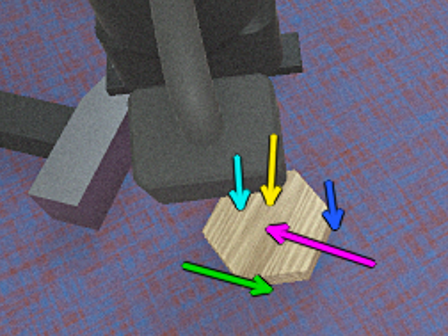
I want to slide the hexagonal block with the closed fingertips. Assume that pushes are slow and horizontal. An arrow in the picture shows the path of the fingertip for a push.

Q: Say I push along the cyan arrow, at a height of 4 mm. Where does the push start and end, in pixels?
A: From [237, 157] to [240, 206]

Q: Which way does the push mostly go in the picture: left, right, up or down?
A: down

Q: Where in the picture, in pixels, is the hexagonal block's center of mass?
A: [269, 227]

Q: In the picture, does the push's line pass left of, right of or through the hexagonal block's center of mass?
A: Left of it

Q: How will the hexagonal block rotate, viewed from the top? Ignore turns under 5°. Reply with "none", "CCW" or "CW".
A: CCW
